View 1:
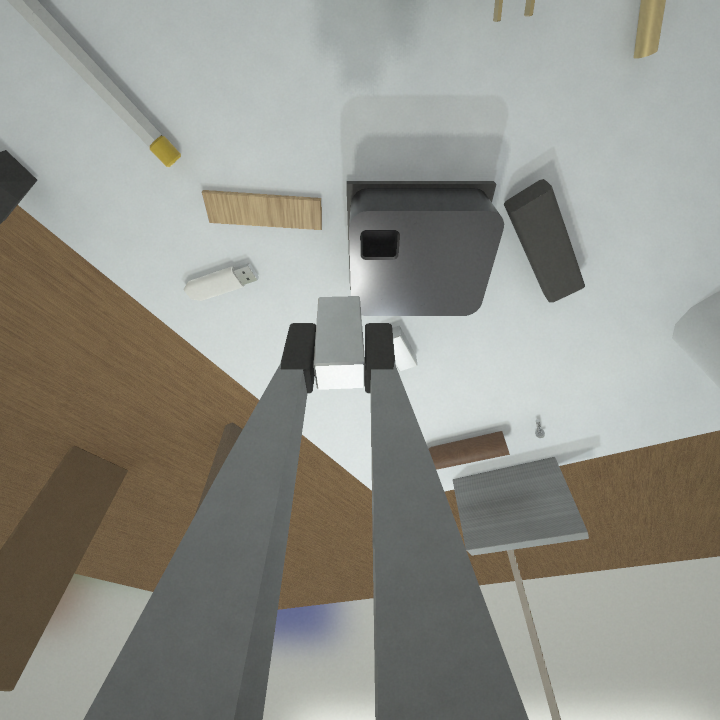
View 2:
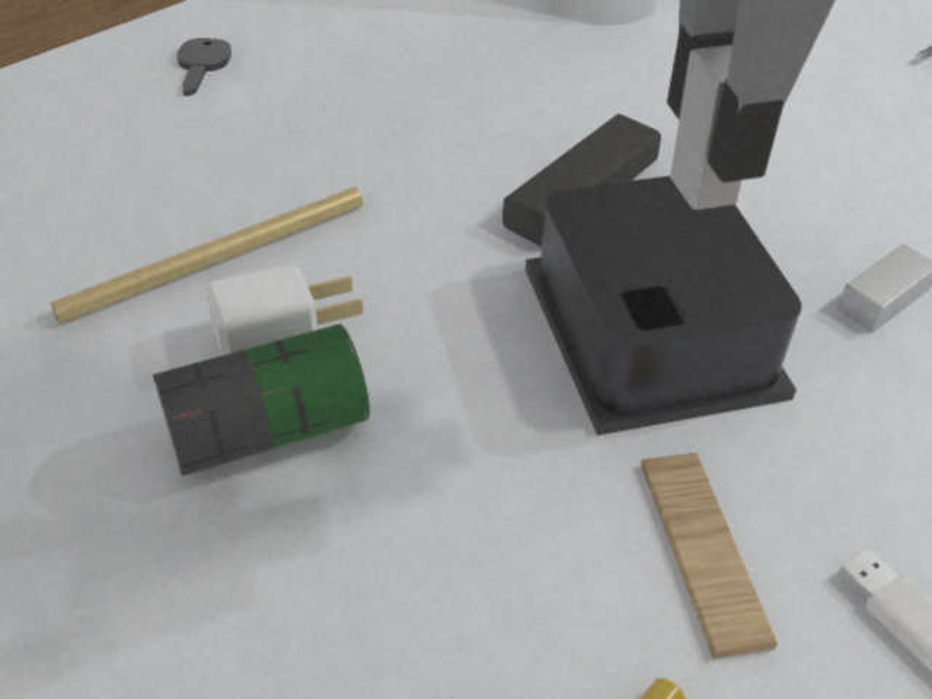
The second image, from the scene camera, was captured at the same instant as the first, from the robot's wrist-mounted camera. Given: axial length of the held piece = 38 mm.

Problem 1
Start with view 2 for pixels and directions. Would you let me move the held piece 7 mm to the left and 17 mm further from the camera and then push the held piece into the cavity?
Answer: No. Swing the held piece's back end 3° nearer to the camera, pivoting on its tip. Then make that move, and push it straight in.

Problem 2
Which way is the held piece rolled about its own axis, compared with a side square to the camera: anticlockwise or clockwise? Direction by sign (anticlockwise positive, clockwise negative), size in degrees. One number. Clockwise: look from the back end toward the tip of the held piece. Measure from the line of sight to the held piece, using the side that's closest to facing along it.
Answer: 29

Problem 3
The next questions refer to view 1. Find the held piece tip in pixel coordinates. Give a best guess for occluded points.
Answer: (339, 308)

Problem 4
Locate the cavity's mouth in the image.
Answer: (379, 245)

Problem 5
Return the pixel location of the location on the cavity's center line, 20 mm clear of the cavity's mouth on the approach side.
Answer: (381, 264)

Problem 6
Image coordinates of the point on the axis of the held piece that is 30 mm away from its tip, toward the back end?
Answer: (340, 360)

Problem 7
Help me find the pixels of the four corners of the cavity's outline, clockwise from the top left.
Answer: (362, 232), (398, 232), (396, 258), (362, 258)

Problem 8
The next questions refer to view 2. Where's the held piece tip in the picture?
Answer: (702, 191)

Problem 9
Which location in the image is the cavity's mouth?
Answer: (652, 305)

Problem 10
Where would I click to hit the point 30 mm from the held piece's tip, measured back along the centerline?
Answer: (721, 90)

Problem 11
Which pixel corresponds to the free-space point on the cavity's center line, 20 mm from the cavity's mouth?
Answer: (662, 257)

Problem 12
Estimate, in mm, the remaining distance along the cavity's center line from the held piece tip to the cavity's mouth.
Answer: 59 mm

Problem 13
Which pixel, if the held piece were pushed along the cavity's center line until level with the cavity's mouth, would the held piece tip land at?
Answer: (667, 346)

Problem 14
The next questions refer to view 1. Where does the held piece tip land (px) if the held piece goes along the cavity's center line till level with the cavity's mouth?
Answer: (345, 241)

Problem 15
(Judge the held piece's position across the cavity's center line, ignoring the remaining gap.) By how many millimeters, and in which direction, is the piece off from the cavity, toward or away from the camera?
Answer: 2 mm toward the camera

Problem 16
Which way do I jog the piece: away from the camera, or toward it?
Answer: away
